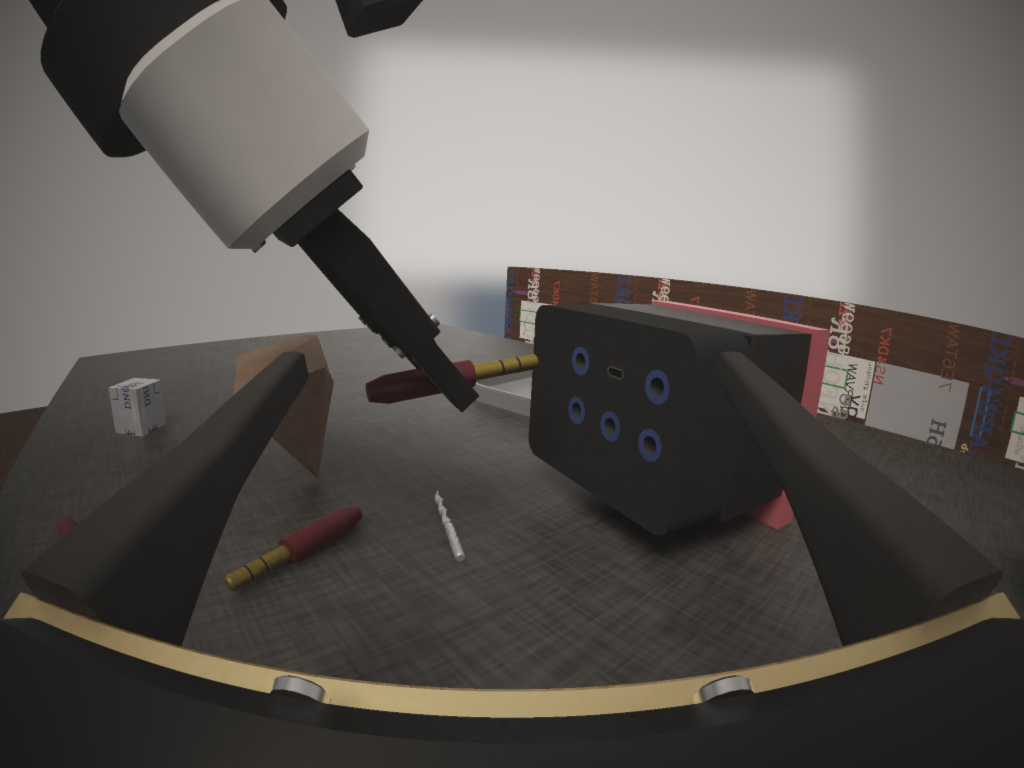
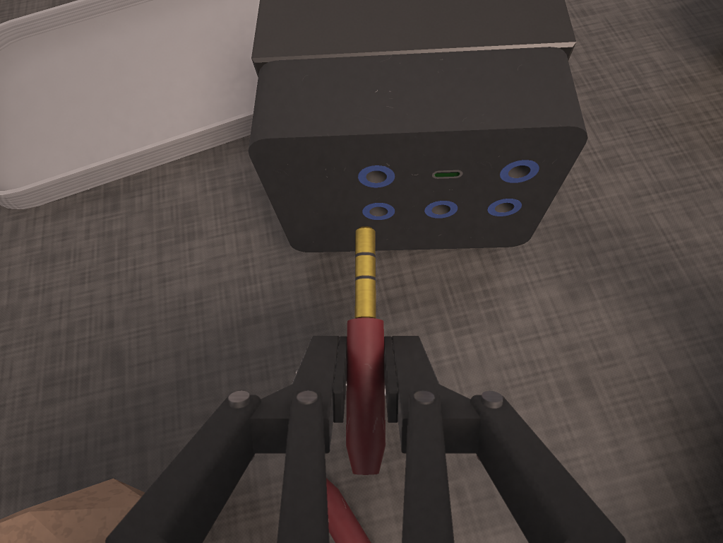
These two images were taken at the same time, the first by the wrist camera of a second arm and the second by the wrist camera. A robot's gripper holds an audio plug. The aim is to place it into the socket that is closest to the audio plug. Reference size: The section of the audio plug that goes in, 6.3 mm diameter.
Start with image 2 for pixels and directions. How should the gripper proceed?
Tilt the audio plug's tail end 6.2 deg towards the camera, pivoting on its leading end. Shift the audio plug 4 mm right. Then guide it straight in.
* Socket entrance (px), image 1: (580, 361)
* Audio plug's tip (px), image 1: (536, 361)
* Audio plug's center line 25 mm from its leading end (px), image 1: (482, 371)
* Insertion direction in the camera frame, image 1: [0.88, -0.07, 0.47]
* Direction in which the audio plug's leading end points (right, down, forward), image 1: [0.88, -0.18, 0.44]
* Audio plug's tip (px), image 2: (365, 228)
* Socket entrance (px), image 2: (376, 176)
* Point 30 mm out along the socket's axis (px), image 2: (377, 256)
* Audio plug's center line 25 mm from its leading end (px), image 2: (365, 305)
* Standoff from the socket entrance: 20 mm
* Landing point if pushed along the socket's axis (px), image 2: (365, 177)
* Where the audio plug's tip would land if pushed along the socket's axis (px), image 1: (575, 359)
